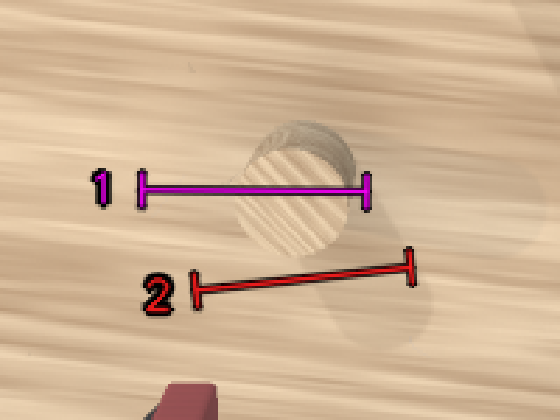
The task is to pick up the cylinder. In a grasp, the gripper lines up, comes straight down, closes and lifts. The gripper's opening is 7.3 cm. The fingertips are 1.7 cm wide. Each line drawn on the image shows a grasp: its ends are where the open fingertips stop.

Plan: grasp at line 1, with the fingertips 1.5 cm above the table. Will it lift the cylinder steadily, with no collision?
Yes
